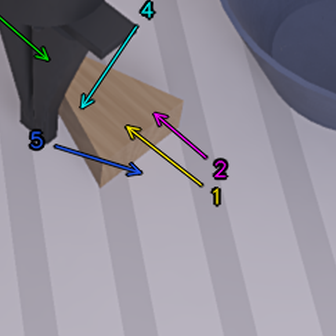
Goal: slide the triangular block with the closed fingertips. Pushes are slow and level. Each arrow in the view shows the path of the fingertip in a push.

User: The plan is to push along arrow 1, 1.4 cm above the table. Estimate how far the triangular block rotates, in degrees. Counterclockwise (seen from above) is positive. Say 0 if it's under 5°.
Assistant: 0

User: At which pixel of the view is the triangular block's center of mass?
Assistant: (102, 110)

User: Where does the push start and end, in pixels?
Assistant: From (201, 185) to (127, 127)
